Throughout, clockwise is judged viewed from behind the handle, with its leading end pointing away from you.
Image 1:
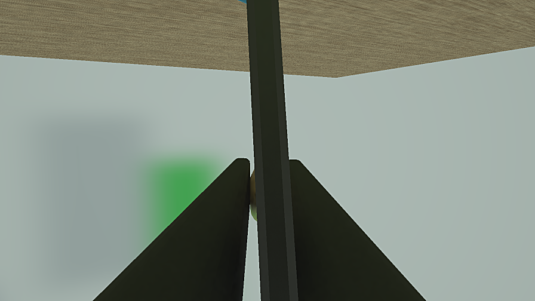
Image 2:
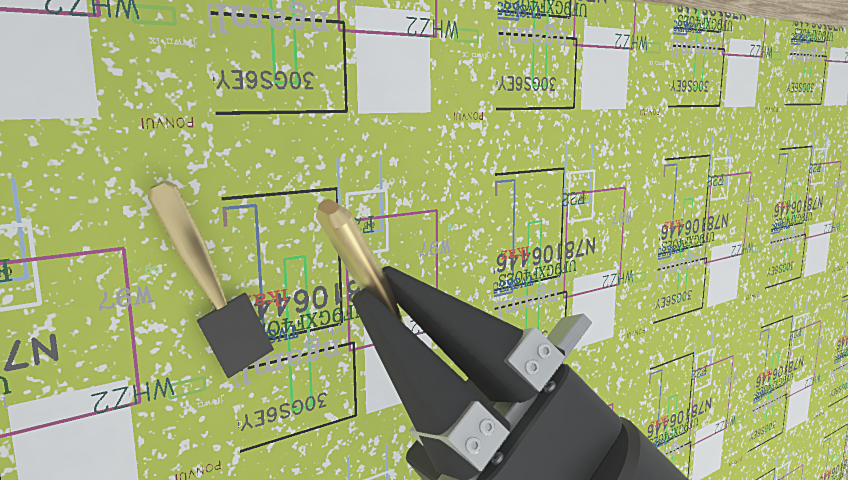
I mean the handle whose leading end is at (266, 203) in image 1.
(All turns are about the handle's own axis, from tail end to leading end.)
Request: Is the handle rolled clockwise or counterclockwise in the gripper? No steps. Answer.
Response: counterclockwise
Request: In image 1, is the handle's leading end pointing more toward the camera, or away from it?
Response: away
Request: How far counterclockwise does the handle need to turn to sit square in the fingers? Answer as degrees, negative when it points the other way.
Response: -5
